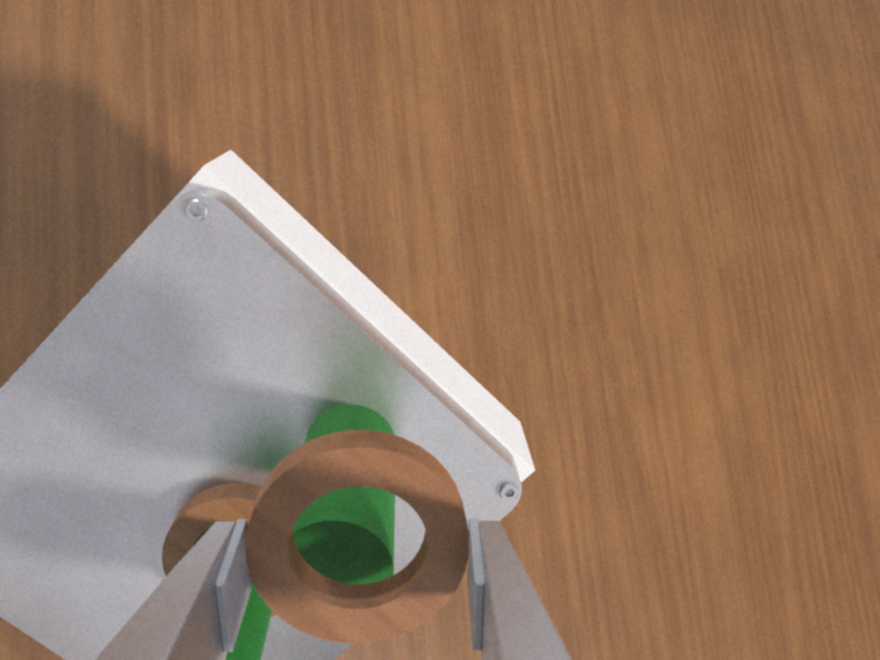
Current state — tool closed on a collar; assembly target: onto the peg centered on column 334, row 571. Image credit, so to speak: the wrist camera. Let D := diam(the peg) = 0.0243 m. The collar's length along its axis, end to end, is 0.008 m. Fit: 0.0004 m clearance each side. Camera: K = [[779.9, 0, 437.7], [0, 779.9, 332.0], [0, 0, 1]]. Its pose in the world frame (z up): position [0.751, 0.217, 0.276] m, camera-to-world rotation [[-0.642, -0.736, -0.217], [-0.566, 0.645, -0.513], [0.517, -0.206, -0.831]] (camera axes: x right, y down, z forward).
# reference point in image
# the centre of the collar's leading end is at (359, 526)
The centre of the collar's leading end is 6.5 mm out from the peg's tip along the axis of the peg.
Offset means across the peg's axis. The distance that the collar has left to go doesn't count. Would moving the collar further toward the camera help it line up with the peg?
No

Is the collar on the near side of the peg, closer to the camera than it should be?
Yes

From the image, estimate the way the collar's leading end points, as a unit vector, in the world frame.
[0.06, -0.63, -0.77]

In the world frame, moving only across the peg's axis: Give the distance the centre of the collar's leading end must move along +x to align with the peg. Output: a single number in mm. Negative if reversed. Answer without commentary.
-7.6

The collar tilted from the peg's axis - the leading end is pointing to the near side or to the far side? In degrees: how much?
Far side, 3°

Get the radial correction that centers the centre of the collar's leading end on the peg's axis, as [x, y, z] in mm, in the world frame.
[-7.6, 10.0, -10.0]

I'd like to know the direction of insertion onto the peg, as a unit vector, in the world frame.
[0.07, -0.68, -0.73]

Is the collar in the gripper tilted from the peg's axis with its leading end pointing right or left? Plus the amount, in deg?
Left, 2°
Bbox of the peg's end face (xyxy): [274, 520, 393, 619]
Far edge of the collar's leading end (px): (348, 616)
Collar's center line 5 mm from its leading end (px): (359, 541)
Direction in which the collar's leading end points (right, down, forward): [-0.08, -0.29, 0.95]
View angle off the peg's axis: 37°
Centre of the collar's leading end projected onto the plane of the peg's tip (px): (361, 507)
